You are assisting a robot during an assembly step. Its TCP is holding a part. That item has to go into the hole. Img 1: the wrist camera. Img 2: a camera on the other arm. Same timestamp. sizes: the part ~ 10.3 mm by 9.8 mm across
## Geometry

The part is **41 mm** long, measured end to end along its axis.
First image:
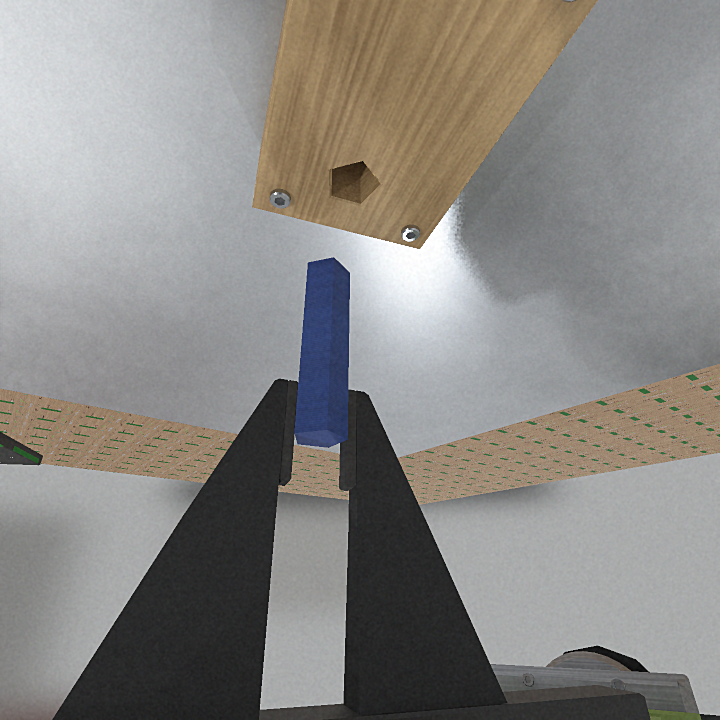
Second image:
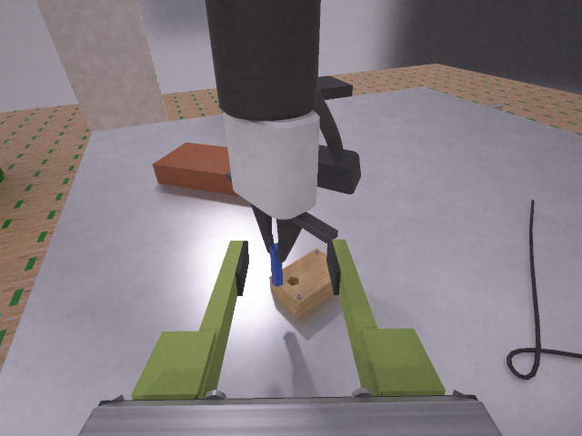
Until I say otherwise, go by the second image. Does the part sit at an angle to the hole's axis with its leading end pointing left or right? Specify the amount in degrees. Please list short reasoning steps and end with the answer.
Leading end at (277, 282)
30 mm back along its center line: (276, 257)
If it were straight, that would be at (276, 258)
The difference has a component of 0.6 px right
At about 1.19 px/mm, that's 0.6 / 1.19 = 0.5 mm
Its back end leans asin(0.5 / 30) = 1° that way, so its leading end points left
Answer: Left, 1 deg

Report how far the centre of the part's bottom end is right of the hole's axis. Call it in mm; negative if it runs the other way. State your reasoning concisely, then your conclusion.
Leading end at (277, 282), hole at (293, 281)
Gap along the axis ≈ 10.4 mm
Pushed straight in, it lands at (278, 290)
Its miss has a component of 15.4 px left
Scale that way ≈ 1.07 px/mm
Offset = 15.4 / 1.07 = 14.4 mm
Answer: -14.4

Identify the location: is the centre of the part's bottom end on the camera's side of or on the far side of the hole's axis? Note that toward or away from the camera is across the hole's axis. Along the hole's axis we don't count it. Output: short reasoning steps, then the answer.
The second image: leading end at (277, 282), hole at (293, 281)
The first image: leading end at (327, 272), hole at (353, 184)
Let g be the gap along the axis, d the offset away from the second image's camera, and s the offset to the right in the second image
s ≈ -14.3 mm
In the second image it looks -1.0 mm out along the axis: 0.68 g + 0.74 d + 0.03 s = -1.0
In the first image it looks 19.3 mm out along the axis: 0.65 g - 0.63 d - 0.41 s = 19.3
Solving: g = 10.5 mm, d = -10.5 mm
Answer: Camera's side

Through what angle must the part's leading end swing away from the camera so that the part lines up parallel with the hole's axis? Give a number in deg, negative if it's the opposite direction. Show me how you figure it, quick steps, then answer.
If it were straight, the part would be seen about 42° from end-on
It's seen about 45° from end-on
Its back end leans 45 - 42 = 3° away from the camera, so its leading end points towards the camera
Answer: 3
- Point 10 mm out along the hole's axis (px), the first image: (353, 219)
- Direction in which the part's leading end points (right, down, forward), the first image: [0.00, -0.87, 0.49]
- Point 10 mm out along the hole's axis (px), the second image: (293, 273)
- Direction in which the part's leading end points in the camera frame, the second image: [0.01, 0.84, 0.55]
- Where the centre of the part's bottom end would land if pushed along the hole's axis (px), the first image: (328, 238)

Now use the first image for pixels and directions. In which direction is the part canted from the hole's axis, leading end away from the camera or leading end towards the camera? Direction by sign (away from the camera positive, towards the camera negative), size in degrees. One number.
3

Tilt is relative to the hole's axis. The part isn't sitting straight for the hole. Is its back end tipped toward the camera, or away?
Toward

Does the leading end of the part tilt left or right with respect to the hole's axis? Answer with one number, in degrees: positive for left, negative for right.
-1
